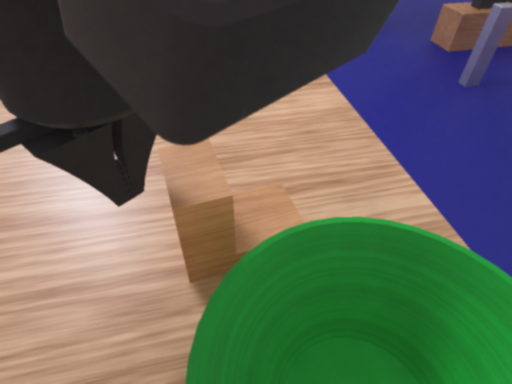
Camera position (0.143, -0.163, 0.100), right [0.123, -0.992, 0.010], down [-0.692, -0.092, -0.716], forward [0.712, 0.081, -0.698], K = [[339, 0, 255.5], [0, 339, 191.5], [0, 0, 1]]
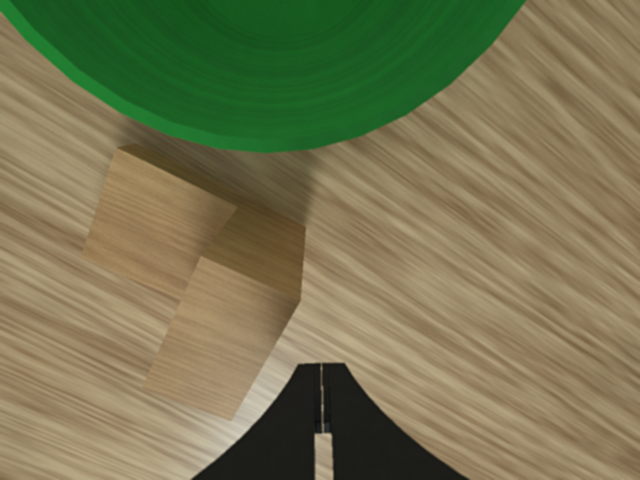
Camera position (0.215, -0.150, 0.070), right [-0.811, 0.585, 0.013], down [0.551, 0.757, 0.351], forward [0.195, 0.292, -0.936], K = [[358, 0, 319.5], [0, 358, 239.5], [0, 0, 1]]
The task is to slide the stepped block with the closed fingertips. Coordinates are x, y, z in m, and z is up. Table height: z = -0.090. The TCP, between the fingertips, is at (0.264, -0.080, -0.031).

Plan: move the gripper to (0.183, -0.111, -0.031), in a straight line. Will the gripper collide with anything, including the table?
No.

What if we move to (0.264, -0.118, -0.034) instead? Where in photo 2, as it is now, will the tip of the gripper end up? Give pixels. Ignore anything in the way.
(252, 284)

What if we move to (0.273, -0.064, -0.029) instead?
(326, 412)

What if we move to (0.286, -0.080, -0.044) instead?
(275, 372)

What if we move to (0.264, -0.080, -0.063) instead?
(320, 317)
